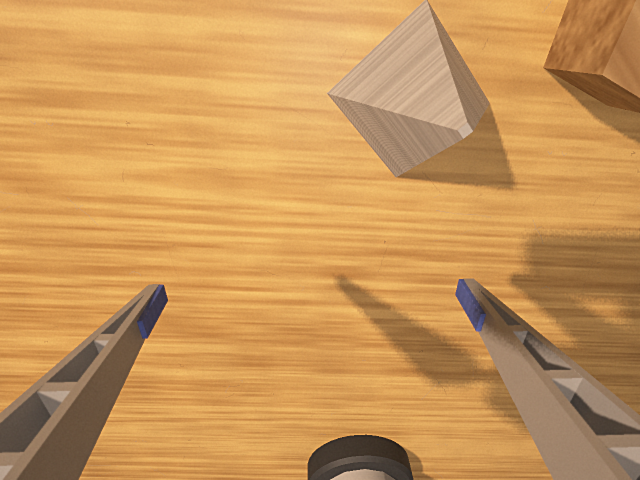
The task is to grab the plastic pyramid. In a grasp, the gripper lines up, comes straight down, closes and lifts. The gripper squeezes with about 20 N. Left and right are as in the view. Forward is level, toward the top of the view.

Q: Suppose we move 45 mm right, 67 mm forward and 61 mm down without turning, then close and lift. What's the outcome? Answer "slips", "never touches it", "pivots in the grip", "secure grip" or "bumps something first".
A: slips
